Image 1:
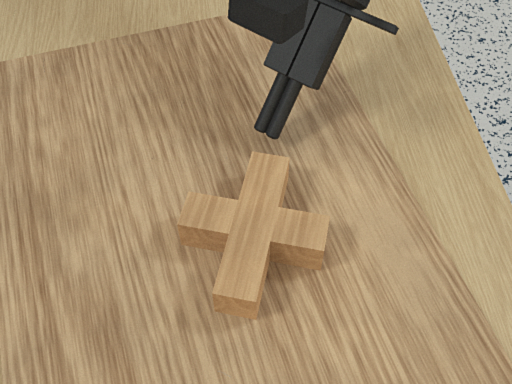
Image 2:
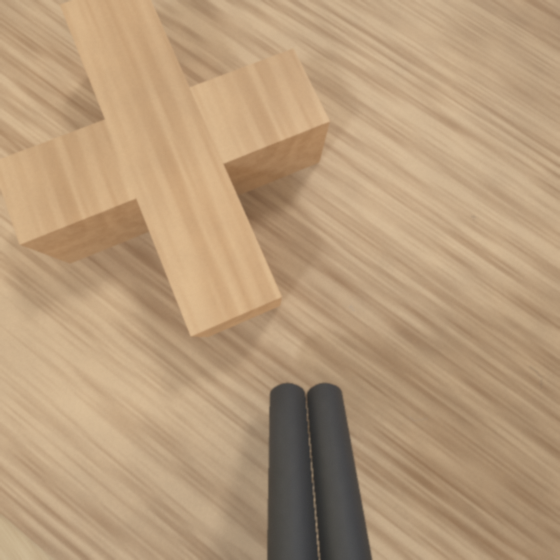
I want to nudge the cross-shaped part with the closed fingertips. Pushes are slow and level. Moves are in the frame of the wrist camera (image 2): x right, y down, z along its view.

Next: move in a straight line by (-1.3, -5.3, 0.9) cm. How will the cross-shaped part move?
It slides, and turns counterclockwise by about 10° (seen from above).

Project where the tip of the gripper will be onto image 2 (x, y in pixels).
(266, 230)

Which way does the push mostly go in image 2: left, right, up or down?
up

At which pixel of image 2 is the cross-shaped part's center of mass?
(175, 162)

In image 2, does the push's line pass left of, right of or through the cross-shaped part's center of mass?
Right of it

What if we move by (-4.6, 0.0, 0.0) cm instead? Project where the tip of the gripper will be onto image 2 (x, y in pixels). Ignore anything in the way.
(162, 392)
